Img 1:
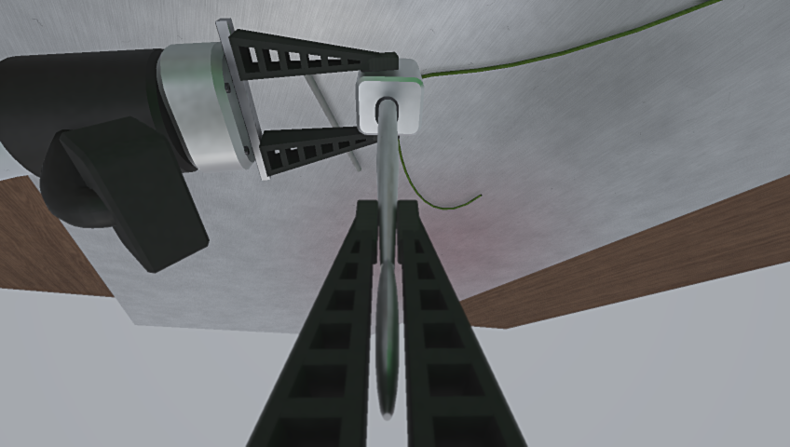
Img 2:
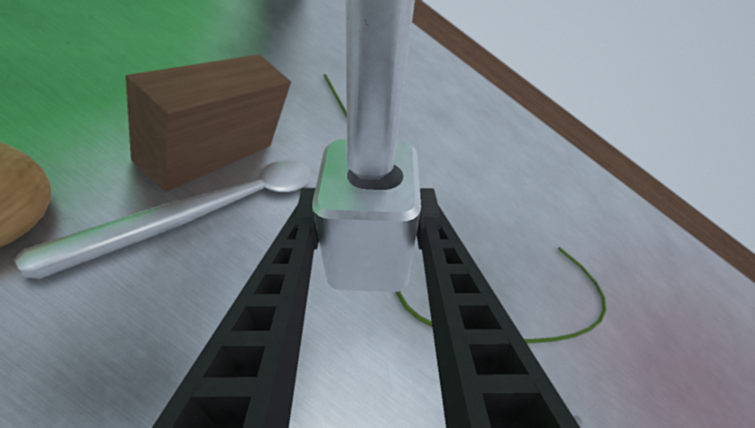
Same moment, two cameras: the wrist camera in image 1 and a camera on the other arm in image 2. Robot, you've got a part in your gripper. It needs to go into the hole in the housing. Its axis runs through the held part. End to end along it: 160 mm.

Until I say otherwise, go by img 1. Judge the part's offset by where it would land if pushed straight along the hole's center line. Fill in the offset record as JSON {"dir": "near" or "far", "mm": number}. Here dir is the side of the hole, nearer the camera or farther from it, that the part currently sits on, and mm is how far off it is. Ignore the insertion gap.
{"dir": "near", "mm": 2}
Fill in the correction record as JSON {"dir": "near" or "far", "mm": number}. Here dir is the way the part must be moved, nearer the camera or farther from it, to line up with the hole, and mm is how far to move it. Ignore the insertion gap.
{"dir": "far", "mm": 2}
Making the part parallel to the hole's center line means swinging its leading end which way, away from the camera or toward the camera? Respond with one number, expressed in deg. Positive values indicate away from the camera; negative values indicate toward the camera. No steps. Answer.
+3
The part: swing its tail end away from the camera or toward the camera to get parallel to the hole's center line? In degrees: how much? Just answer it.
3 degrees toward
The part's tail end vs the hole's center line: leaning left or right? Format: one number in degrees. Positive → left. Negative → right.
0
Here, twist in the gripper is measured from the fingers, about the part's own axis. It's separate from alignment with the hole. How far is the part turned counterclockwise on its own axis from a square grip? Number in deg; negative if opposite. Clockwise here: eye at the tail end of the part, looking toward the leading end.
0
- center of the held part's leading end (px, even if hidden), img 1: (387, 109)
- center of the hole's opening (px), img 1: (386, 112)
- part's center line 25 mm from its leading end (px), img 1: (387, 129)
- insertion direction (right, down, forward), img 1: [-0.02, -0.61, 0.79]
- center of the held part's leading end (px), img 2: (369, 173)
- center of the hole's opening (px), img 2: (375, 175)
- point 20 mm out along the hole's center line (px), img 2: (376, 121)
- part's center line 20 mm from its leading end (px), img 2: (372, 119)
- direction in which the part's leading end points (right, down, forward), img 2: [-0.06, 0.65, 0.75]
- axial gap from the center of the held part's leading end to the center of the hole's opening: 0 mm
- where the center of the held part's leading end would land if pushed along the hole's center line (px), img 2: (369, 174)
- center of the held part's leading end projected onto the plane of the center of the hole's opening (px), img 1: (387, 109)
